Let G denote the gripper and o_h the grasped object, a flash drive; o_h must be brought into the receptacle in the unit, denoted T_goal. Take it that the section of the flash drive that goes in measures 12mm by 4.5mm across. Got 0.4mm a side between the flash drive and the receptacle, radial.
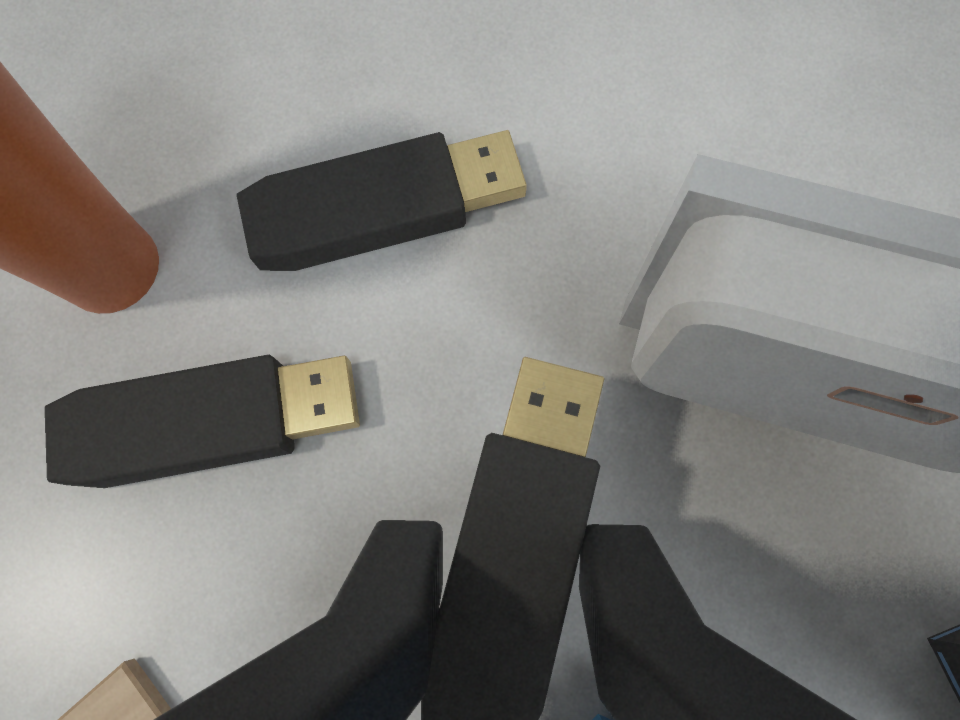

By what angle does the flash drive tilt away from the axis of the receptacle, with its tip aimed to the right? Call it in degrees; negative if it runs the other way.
-1
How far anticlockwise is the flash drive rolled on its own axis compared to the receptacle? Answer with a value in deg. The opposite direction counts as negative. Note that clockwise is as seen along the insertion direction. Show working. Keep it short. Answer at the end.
Across its tip, its midline runs from (522, 359) to (603, 379)
Matched to the receptacle, that would run from (522, 359) to (603, 379)
So it's rolled about 0°
Answer: 0
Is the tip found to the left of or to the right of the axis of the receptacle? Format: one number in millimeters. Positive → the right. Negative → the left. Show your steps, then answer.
Tip at (562, 369), receptacle at (890, 406)
Gap along the axis ≈ 3.8 mm
Pushed straight in, it lands at (569, 345)
Its miss has a component of 325.0 px to the left
Scale that way ≈ 7.67 px/mm
Offset = 325.0 / 7.67 = 42.4 mm
Answer: -42.4
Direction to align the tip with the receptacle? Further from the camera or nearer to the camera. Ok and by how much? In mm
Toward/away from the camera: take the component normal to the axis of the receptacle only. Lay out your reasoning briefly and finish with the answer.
Tip at (562, 369), receptacle at (890, 406)
Gap along the axis ≈ 3.8 mm
Pushed straight in, it lands at (569, 345)
Its miss has a component of 5.5 px further from the camera
Scale that way ≈ 2.18 px/mm
Offset = 5.5 / 2.18 = 2.5 mm
Answer: Nearer, 2.5 mm
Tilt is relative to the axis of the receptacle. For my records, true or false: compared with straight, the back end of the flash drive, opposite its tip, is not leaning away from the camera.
False
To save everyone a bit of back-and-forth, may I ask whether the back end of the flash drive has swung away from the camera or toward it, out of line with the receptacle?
Away
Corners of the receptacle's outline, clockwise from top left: (831, 396), (849, 387), (954, 416), (930, 423)
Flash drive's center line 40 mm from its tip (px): (492, 650)
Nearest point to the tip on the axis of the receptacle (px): (886, 434)
